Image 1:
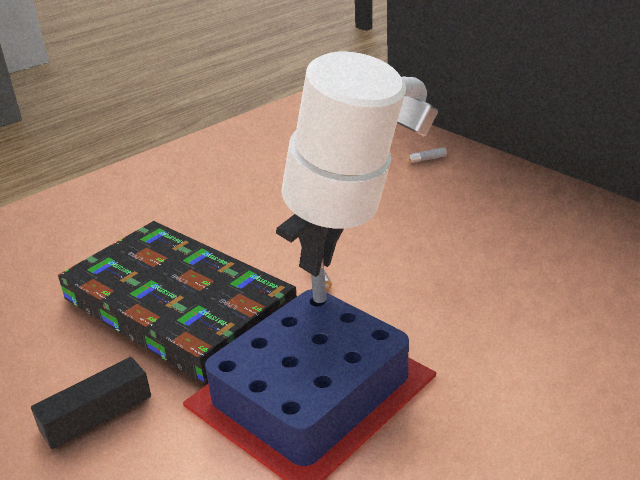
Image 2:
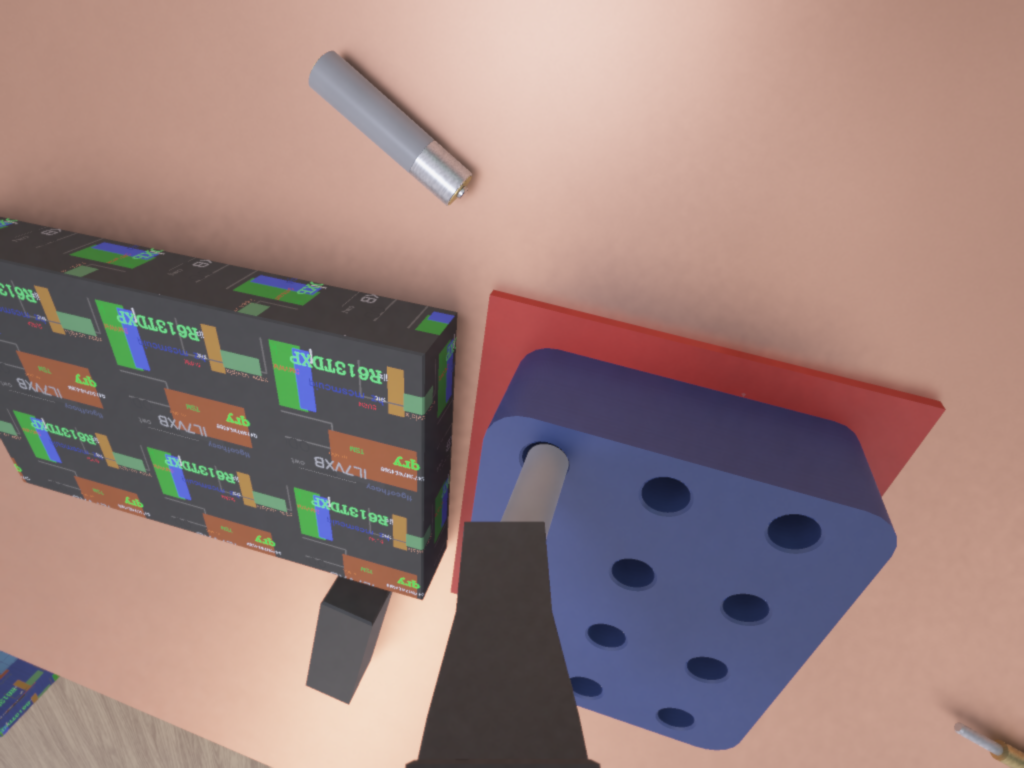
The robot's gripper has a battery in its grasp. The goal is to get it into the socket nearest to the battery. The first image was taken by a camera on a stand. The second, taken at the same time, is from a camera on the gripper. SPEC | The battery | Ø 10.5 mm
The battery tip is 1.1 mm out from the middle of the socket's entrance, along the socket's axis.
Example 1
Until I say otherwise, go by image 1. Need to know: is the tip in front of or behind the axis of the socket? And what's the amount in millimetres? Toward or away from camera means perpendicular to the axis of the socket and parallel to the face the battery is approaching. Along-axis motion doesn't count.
behind, 0.8 mm
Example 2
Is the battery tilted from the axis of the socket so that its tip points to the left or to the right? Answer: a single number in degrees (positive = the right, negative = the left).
1
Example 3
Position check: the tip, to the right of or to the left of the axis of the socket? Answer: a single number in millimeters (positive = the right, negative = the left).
2.1
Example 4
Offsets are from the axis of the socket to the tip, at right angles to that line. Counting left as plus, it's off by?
-2.1 mm
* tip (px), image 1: x=320, y=299
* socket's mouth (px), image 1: x=317, y=301
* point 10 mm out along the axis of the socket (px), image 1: x=316, y=290
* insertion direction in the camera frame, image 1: [0.05, 0.83, 0.55]
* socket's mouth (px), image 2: x=544, y=462
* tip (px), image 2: x=548, y=459
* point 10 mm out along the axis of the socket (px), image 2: x=535, y=488
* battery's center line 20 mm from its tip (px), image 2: x=527, y=517
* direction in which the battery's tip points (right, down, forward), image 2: [0.28, -0.53, 0.80]
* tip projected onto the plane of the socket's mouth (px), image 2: x=549, y=457
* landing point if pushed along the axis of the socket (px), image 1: x=320, y=300
